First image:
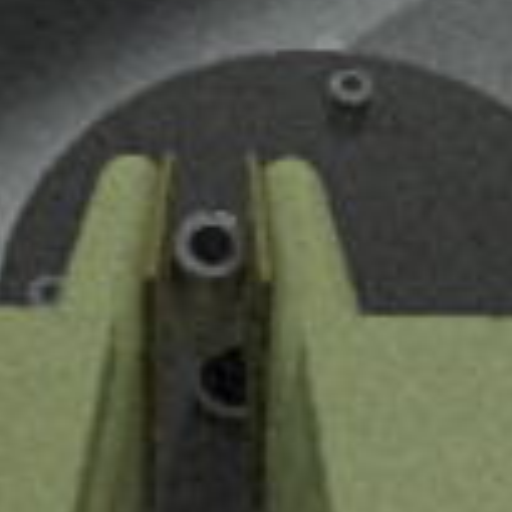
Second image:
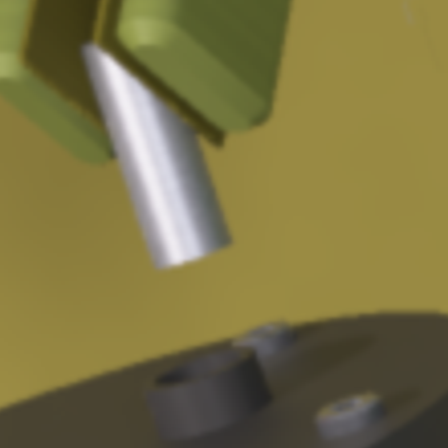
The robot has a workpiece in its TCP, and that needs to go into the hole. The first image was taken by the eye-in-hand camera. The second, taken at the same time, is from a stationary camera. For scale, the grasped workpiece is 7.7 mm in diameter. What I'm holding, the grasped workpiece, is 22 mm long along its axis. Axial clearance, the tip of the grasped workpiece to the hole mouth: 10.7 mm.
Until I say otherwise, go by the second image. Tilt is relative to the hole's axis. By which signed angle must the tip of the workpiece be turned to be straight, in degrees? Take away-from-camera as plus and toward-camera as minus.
+6°

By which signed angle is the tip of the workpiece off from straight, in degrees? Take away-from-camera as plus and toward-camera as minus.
-6°

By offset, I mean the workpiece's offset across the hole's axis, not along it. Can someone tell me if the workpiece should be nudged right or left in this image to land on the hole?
It should be nudged left.

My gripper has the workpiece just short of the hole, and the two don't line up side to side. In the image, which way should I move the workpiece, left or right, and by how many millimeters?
Left, 3.2 mm

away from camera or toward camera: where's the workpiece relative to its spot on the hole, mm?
toward camera, 2.8 mm

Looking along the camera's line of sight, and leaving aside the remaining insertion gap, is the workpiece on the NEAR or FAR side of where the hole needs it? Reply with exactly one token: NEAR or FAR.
NEAR
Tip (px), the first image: (200, 329)
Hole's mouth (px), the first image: (234, 375)
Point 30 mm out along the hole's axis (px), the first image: (242, 241)
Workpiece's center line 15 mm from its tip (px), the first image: (207, 273)
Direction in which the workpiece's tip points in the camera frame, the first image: [-0.07, 0.42, 0.90]
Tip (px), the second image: (194, 255)
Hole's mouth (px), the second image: (198, 367)
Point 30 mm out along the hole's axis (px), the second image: (89, 68)
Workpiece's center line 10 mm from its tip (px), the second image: (159, 153)
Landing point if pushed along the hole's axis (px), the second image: (232, 361)
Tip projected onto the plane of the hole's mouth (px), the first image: (199, 372)

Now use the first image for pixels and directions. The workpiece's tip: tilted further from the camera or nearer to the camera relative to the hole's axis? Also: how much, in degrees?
6 deg further

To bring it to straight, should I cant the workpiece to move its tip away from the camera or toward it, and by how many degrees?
Tip toward the camera, 6°
